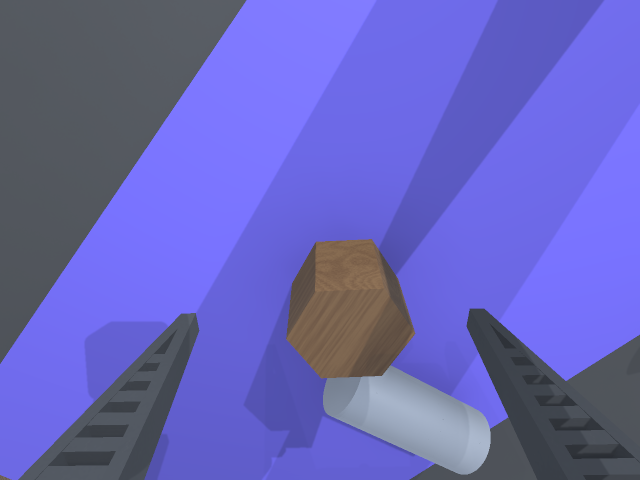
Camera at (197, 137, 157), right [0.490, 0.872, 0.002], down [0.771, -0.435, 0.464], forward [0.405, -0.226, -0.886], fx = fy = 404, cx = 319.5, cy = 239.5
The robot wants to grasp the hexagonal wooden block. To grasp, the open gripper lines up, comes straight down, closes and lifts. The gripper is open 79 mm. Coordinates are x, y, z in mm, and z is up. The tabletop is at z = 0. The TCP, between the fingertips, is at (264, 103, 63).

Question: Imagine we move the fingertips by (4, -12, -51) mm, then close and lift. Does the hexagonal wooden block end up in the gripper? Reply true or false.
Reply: false
